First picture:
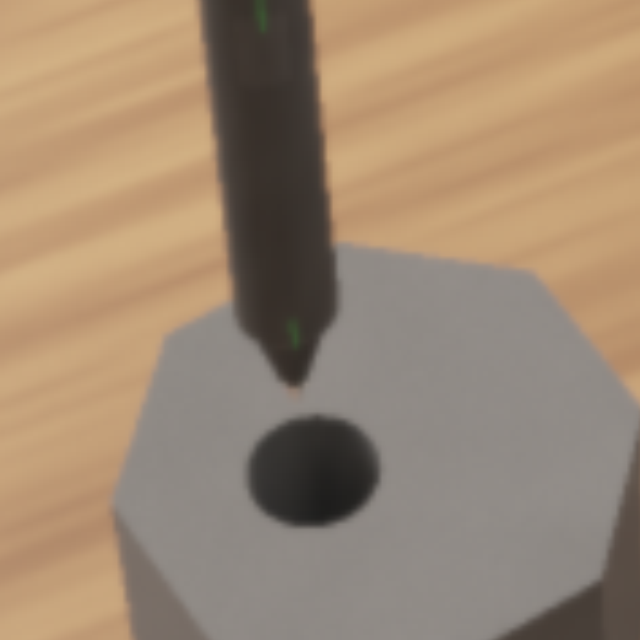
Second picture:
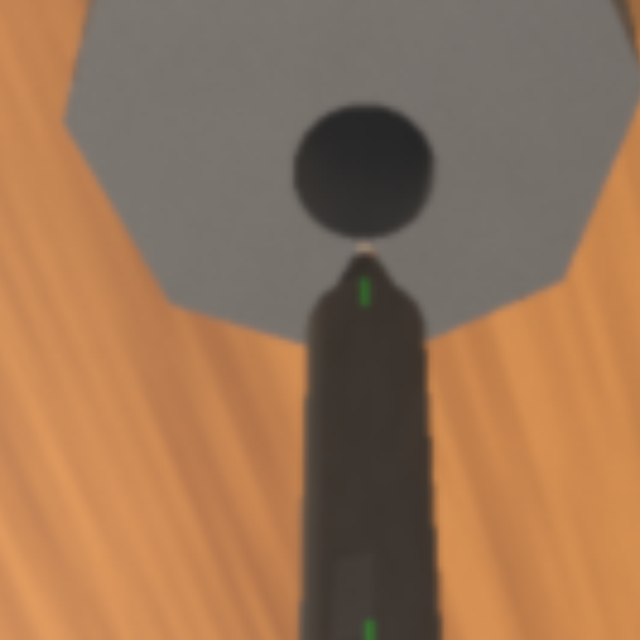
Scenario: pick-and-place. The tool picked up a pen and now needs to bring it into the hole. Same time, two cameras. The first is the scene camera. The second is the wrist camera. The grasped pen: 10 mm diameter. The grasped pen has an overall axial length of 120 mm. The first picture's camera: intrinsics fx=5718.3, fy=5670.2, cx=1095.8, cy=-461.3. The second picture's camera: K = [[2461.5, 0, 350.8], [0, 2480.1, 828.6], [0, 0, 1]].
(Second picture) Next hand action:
It's lined up and straight, so guide it straight in.
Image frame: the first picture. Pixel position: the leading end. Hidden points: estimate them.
(295, 397)
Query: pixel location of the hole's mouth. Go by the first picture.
(313, 471)
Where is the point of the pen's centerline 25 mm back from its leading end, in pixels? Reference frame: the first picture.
(280, 247)
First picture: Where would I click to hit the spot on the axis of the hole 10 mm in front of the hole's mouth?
(307, 414)
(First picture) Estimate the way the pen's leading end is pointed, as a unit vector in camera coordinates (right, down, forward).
[-0.04, 0.68, 0.73]
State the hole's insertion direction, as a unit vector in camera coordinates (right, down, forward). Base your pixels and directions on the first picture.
[-0.04, 0.68, 0.73]
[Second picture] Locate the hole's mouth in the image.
(364, 172)
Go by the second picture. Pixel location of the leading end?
(364, 247)
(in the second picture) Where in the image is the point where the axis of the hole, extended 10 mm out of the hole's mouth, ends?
(365, 221)
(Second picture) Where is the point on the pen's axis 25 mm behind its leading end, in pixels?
(366, 389)
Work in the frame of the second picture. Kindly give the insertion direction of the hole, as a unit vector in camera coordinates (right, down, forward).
[0.00, -0.64, 0.77]
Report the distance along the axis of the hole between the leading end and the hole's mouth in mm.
13.1 mm
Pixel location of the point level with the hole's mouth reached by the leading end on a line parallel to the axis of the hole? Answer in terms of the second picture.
(363, 182)
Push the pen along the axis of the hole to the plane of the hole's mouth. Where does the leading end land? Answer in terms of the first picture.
(304, 472)
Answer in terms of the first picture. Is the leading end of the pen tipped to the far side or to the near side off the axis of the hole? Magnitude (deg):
0°
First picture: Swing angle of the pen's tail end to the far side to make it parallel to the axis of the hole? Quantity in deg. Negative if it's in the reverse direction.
0
